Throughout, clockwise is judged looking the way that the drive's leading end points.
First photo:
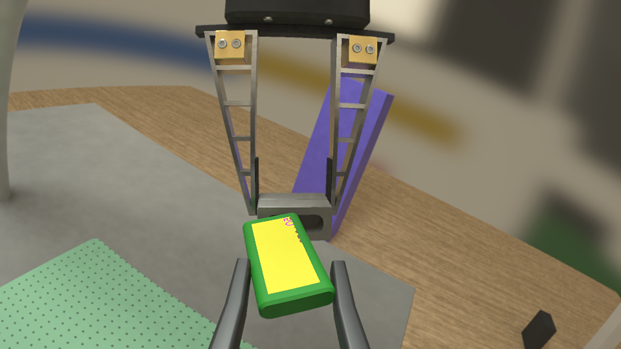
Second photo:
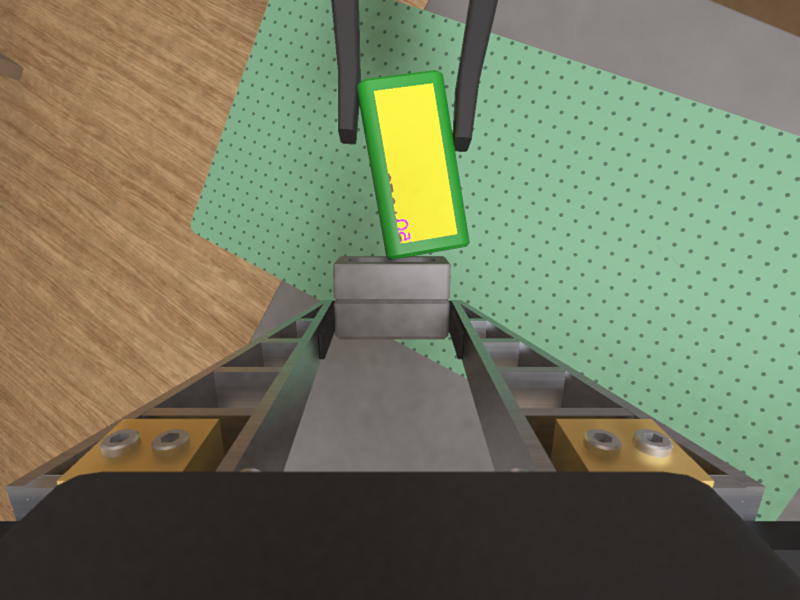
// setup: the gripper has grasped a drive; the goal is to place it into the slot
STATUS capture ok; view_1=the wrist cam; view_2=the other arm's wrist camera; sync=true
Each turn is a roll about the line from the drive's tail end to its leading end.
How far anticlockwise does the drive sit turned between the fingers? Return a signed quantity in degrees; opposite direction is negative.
7
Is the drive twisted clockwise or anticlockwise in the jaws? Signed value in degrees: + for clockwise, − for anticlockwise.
-7
